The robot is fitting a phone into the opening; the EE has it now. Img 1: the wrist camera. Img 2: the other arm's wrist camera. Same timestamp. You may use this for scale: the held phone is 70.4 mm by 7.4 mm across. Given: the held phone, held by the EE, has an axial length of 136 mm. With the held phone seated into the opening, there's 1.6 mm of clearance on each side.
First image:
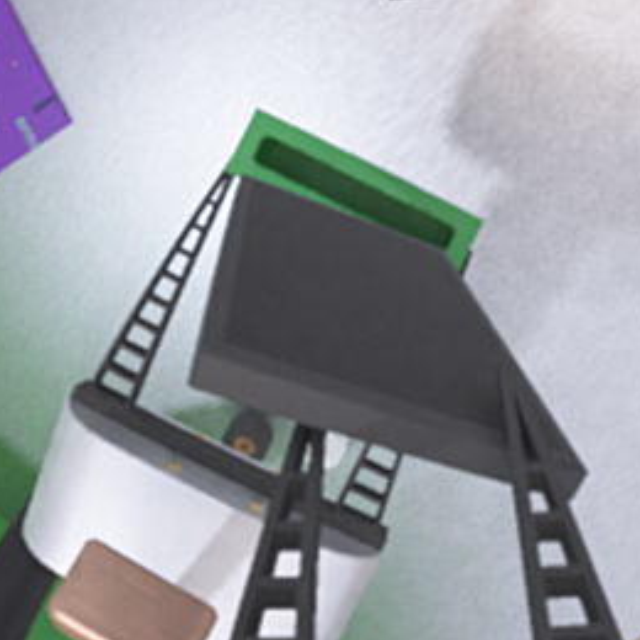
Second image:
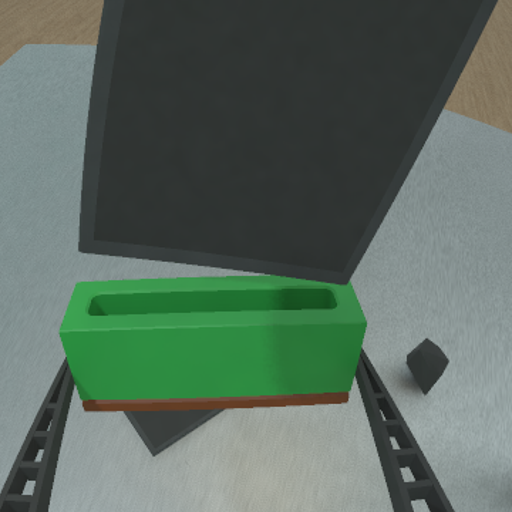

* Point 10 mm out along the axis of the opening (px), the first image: (351,193)
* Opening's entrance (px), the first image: (353,193)
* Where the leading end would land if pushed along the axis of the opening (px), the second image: (220,318)
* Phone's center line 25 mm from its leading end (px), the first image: (347,244)
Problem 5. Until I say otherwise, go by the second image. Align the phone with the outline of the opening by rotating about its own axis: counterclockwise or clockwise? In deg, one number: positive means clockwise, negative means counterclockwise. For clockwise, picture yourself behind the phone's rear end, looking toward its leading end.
4
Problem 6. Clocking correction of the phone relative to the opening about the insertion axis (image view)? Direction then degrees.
CW 4 deg
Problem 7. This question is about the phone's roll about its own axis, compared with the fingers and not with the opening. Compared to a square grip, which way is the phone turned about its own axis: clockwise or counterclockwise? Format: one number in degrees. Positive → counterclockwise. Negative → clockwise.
-26
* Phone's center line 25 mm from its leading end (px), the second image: (245,177)
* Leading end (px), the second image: (219,260)
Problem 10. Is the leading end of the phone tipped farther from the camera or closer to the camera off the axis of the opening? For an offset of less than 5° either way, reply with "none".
Farther
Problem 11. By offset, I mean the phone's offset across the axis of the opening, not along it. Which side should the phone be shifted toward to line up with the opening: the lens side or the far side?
the far side
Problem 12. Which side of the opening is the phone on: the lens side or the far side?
the lens side
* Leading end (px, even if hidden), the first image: (342,222)
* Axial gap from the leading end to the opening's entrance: 18.9 mm
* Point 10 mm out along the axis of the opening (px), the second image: (211,270)
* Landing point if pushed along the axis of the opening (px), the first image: (346,221)
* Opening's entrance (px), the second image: (212,299)
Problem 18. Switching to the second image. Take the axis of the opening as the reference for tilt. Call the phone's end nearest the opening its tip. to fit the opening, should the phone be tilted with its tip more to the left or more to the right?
right
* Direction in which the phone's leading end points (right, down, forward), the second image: [-0.27, 0.63, 0.73]
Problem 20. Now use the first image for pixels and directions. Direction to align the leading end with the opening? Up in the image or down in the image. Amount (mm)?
9.2 mm up
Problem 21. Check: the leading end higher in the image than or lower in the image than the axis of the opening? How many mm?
9.2 mm lower
